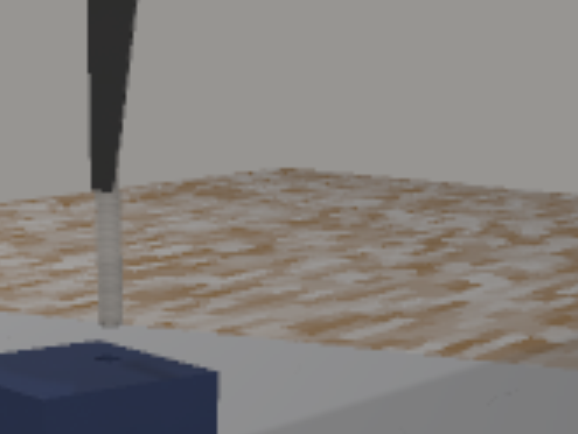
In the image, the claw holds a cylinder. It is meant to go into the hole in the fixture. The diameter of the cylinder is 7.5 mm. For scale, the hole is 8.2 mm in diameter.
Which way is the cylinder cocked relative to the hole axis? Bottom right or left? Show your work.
Bottom at (111, 325)
30 mm back along its center line: (108, 228)
If it were straight, that would be at (114, 228)
The difference has a component of 5.7 px left
At about 3.31 px/mm, that's 5.7 / 3.31 = 1.7 mm
Its rear end leans asin(1.7 / 30) = 3° that way, so its bottom points right
Final answer: right
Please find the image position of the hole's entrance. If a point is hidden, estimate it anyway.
(108, 358)
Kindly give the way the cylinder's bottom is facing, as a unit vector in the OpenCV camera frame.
[0.02, 1.00, 0.06]
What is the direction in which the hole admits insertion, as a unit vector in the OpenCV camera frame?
[-0.04, 1.00, 0.06]
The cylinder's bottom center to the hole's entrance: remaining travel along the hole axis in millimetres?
9.9 mm
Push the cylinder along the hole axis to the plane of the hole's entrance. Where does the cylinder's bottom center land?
(110, 358)
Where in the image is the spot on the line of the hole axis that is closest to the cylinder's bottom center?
(109, 326)
